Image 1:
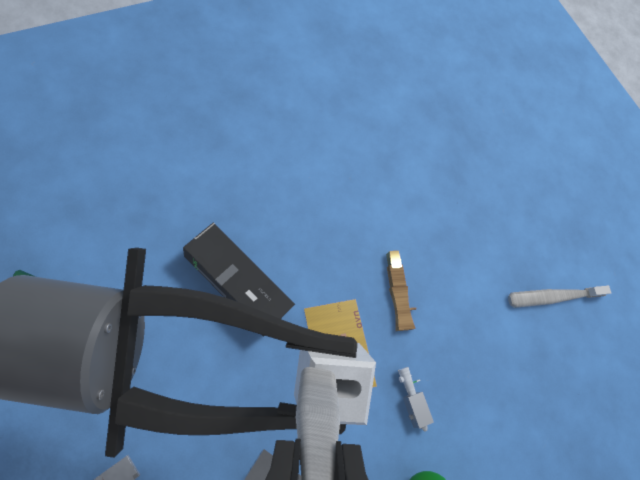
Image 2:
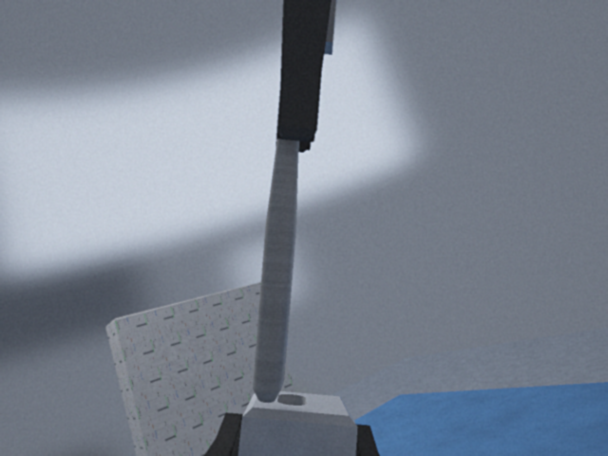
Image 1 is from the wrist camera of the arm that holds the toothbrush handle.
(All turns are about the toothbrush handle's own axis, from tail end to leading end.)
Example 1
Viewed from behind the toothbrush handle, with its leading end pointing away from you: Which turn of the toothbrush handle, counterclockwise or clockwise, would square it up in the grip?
Counterclockwise

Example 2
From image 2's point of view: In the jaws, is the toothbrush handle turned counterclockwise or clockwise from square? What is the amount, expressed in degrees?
Clockwise, 8°

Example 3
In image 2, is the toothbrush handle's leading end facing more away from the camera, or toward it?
Away
